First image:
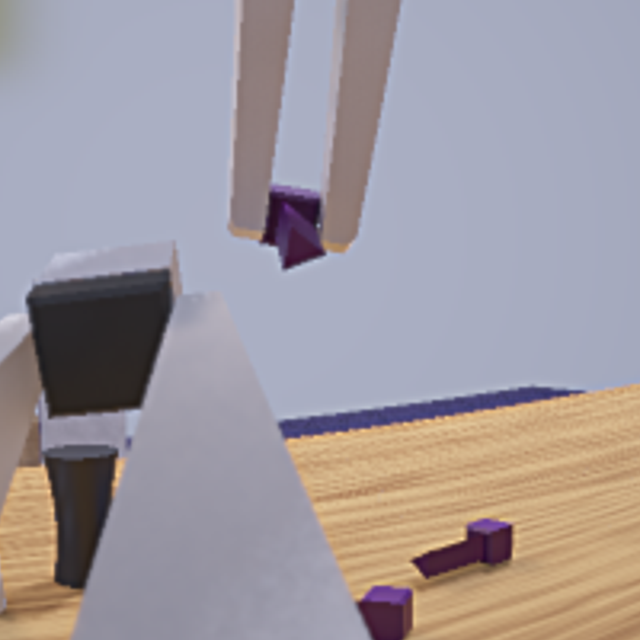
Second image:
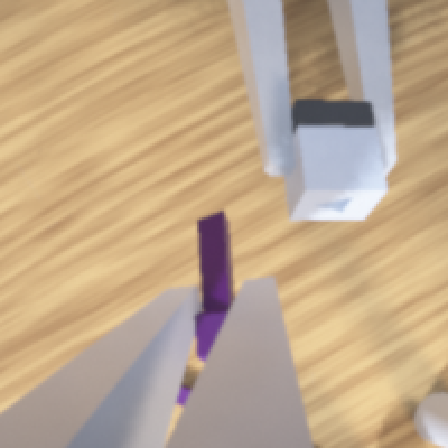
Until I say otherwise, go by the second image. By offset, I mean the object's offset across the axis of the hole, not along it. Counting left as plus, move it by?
-30.0 mm

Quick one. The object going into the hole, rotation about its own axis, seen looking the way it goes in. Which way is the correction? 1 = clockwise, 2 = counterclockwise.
1

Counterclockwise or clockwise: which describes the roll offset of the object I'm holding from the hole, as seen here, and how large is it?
Counterclockwise, 16°.

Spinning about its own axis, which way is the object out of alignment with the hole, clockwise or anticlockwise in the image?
It's out anticlockwise.

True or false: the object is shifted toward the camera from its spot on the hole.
True

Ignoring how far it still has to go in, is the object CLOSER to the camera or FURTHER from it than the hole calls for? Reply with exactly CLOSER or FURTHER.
CLOSER

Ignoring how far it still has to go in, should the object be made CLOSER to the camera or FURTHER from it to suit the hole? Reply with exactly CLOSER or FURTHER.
FURTHER
